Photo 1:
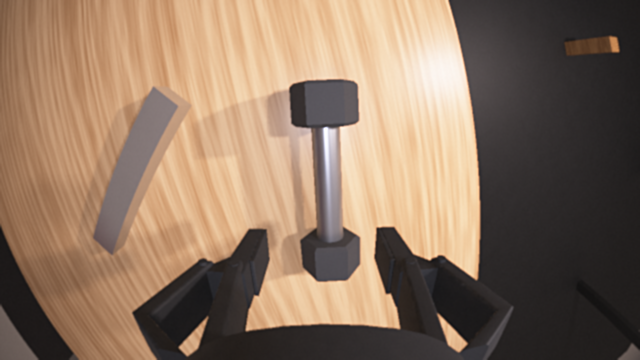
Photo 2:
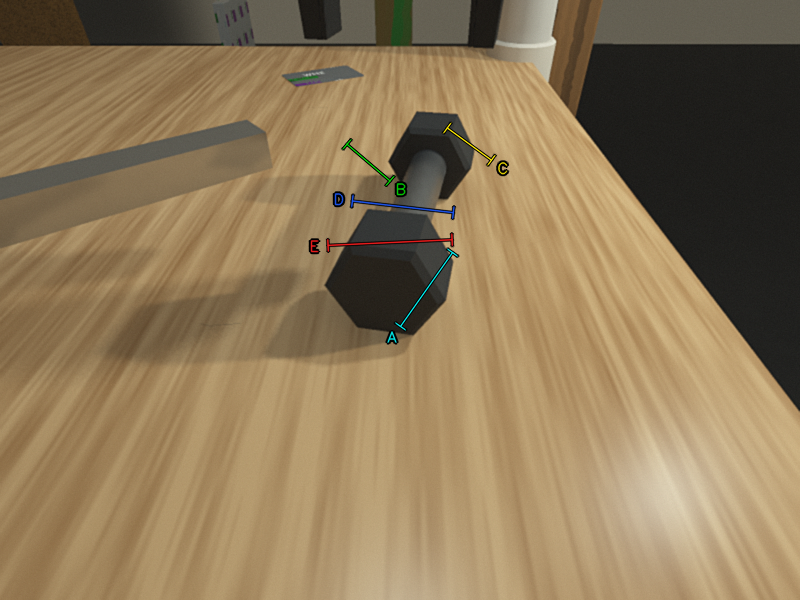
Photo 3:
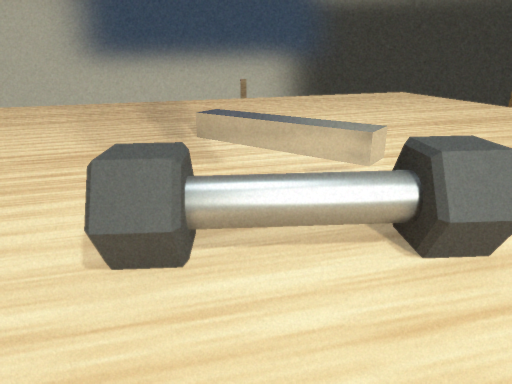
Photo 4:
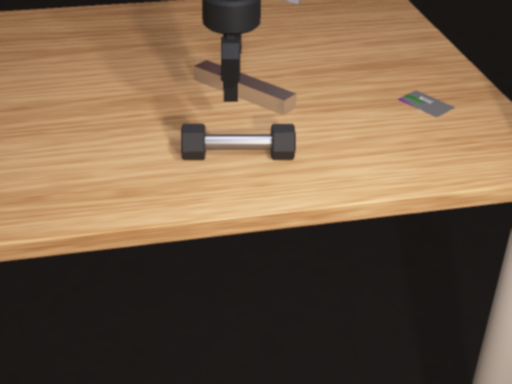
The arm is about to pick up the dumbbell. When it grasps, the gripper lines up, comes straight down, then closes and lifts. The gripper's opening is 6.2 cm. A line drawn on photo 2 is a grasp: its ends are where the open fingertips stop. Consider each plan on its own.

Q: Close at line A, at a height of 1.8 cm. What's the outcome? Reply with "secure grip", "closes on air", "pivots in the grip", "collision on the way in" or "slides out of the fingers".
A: pivots in the grip

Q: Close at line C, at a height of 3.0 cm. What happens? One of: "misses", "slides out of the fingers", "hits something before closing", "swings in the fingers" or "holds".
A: slides out of the fingers

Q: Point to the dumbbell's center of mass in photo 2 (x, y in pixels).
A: (415, 203)
